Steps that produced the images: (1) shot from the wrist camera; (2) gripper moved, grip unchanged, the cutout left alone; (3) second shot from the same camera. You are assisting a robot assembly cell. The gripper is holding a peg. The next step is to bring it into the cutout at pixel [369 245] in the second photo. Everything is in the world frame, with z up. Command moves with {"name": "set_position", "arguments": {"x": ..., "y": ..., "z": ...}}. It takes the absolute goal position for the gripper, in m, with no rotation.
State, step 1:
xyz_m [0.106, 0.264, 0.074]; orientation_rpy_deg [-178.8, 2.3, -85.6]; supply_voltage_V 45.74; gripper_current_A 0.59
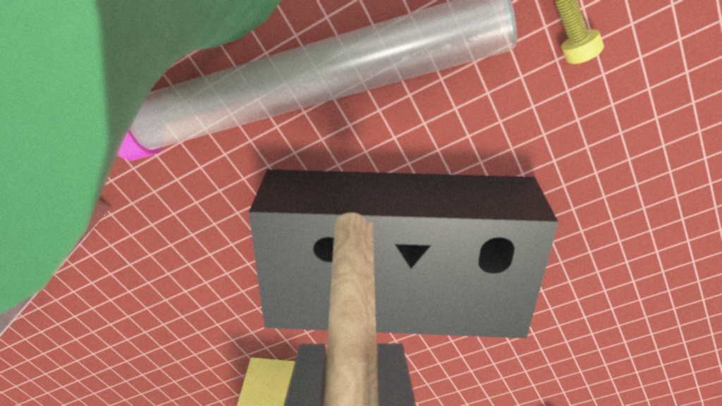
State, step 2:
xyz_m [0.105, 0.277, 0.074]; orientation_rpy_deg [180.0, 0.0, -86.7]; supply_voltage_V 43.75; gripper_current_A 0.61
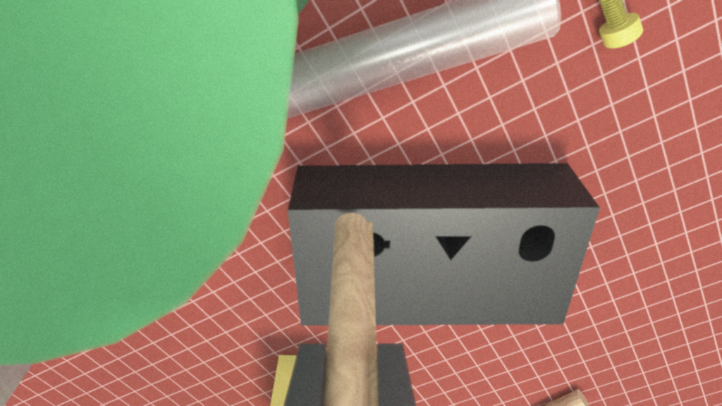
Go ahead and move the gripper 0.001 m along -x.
{"name": "set_position", "arguments": {"x": 0.104, "y": 0.277, "z": 0.074}}
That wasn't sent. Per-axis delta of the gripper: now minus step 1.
[-0.001, 0.013, 0.000]
